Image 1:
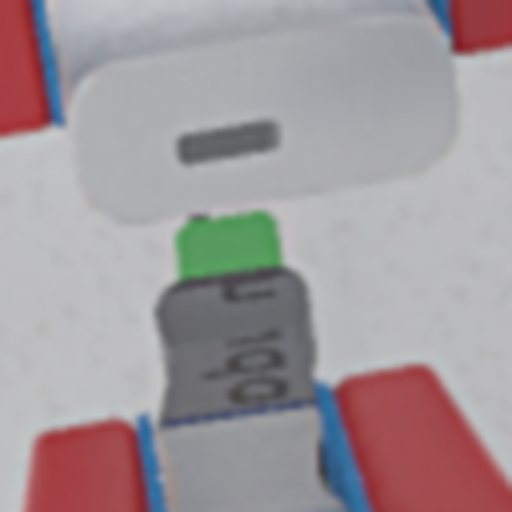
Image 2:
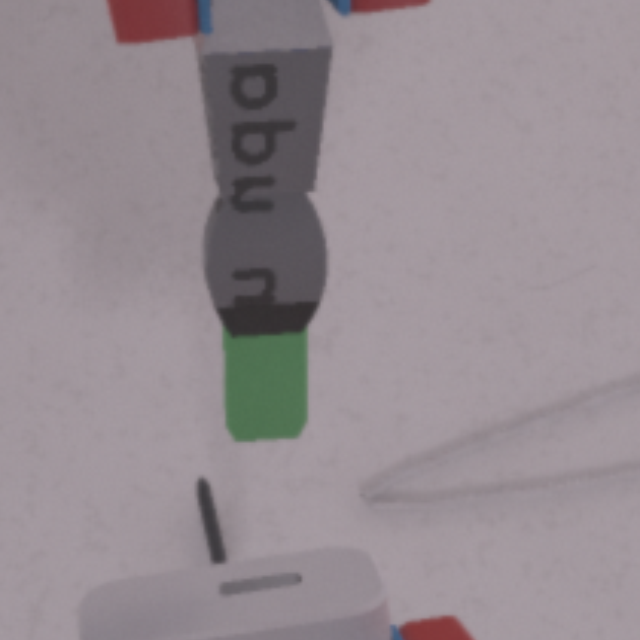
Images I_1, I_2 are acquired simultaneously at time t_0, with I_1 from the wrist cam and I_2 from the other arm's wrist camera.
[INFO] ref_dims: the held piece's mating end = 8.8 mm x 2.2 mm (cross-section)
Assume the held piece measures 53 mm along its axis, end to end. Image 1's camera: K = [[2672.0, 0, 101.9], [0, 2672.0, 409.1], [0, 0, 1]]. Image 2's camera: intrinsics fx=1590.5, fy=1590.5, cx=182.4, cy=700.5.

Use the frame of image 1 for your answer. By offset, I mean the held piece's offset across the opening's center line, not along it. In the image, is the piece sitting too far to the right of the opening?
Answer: No
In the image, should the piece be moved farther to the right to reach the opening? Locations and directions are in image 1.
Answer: Yes
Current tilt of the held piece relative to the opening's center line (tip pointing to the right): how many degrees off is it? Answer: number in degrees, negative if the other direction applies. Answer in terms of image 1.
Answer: +6
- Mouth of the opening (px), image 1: (229, 142)
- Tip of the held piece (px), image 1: (226, 224)
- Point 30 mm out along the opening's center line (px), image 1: (279, 281)
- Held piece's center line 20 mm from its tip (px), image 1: (237, 336)
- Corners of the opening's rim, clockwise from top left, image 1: (173, 135), (279, 117), (284, 149), (178, 167)
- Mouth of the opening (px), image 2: (259, 583)
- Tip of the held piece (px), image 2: (266, 437)
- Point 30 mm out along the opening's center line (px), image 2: (228, 332)
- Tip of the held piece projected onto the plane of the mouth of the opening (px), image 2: (282, 581)
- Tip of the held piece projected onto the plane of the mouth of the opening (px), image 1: (199, 145)
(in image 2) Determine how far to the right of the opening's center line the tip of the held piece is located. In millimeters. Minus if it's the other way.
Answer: +2.7
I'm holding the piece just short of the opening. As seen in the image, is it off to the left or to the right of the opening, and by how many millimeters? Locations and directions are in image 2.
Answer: To the right, 2.7 mm
